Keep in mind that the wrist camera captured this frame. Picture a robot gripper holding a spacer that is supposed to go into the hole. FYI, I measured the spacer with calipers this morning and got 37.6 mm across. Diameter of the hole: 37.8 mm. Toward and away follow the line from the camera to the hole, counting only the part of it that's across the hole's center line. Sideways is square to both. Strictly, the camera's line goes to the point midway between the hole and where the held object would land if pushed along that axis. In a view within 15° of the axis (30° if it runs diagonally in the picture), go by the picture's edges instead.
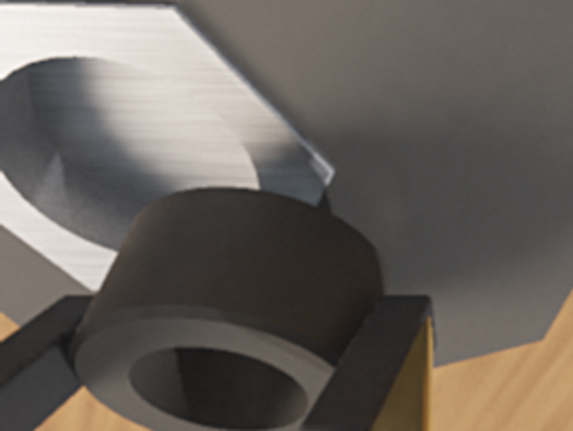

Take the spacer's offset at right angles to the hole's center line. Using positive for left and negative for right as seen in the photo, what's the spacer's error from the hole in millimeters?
-23.6 mm
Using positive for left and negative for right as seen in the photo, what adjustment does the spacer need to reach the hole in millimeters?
+23.6 mm
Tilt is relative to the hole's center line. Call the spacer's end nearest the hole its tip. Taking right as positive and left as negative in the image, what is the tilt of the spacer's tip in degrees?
-5.5°
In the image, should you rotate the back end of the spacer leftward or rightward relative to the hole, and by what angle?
Leftward, 5.5°
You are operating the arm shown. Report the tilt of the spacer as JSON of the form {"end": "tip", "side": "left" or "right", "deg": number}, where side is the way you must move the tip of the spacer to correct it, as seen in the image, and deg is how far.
{"end": "tip", "side": "right", "deg": 5.5}
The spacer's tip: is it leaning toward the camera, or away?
toward
